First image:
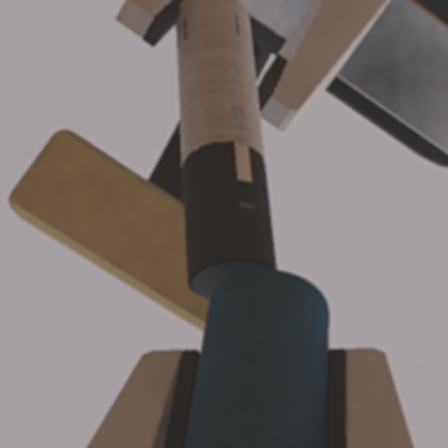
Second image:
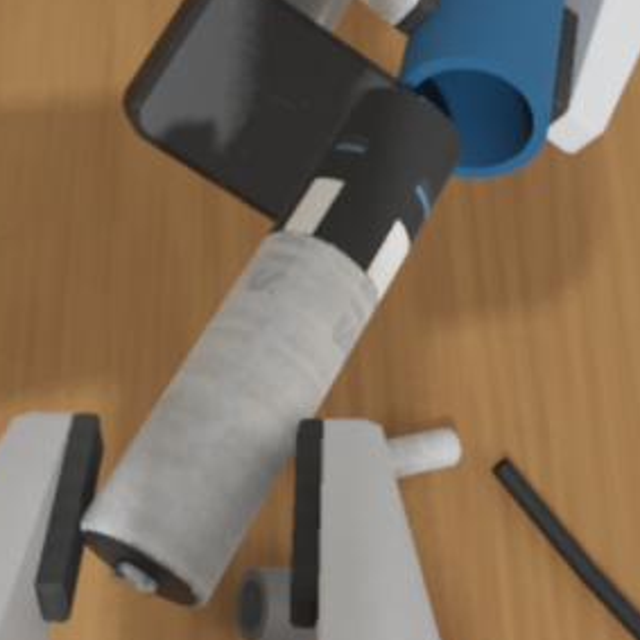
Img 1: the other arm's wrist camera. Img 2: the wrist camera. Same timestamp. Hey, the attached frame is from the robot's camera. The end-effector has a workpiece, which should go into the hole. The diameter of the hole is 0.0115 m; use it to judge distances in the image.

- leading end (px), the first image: (233, 282)
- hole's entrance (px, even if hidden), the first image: (269, 312)
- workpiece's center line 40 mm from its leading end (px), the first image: (214, 37)
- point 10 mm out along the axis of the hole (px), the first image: (274, 254)
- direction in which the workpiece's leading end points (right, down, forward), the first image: [0.14, 0.84, -0.52]
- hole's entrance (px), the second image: (468, 120)
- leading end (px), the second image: (408, 128)
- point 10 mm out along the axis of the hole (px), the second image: (453, 198)
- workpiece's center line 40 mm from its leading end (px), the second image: (168, 520)
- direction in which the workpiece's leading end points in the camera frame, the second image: [0.46, -0.74, 0.49]
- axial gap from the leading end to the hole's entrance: 2.2 mm
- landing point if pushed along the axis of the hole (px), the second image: (412, 111)
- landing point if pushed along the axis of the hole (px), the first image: (231, 296)
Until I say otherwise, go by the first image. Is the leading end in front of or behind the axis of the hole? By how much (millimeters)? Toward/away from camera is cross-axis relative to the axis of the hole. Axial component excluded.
in front, 2.1 mm
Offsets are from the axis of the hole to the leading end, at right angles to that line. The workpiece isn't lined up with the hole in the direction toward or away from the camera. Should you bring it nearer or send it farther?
Farther
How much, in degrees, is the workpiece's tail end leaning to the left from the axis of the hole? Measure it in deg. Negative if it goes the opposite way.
10
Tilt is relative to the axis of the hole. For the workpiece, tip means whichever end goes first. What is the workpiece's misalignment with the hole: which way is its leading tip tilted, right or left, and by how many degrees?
Right, 10 degrees
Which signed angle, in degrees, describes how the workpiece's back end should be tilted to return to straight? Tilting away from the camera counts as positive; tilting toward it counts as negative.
+16°
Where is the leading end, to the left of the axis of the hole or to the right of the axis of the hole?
left
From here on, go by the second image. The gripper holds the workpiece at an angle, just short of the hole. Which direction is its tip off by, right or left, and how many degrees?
Right, 15 degrees
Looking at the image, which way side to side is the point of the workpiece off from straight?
Right
